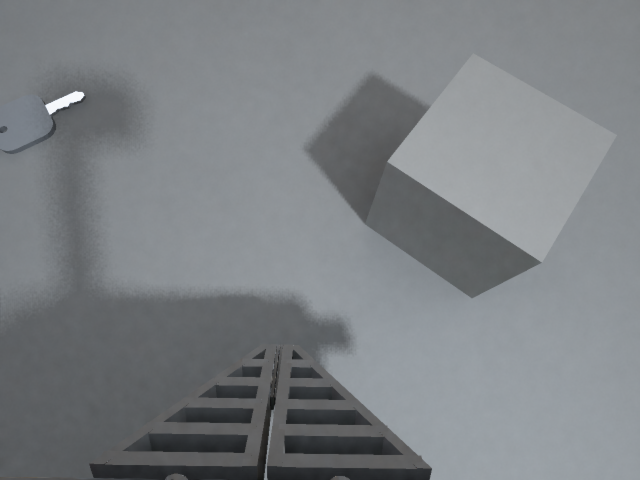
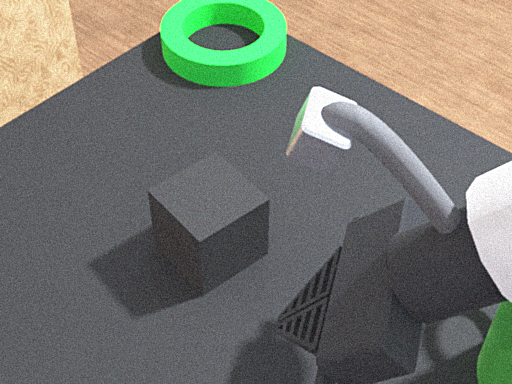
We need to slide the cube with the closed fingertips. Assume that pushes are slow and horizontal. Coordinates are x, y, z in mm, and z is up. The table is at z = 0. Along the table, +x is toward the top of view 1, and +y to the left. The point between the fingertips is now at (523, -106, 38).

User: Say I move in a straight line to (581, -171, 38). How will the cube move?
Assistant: It slides along with almost no turn.
